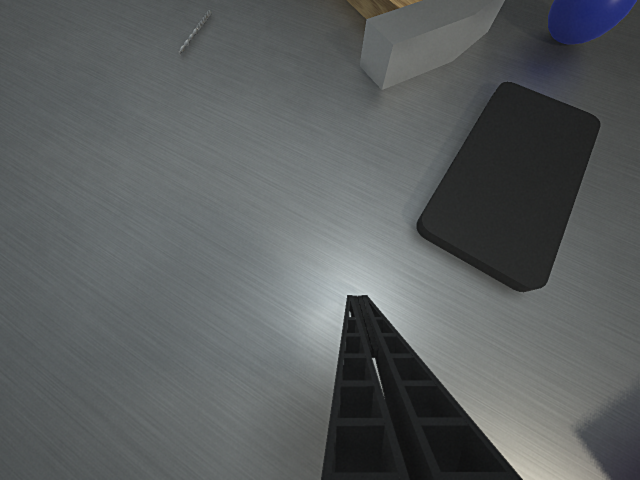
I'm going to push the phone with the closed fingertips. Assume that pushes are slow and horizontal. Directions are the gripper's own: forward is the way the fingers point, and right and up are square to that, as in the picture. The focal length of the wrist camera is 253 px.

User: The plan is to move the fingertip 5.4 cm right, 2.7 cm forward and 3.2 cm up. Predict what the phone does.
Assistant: It slides along with almost no turn.

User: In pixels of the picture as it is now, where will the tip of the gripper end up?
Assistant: (450, 221)
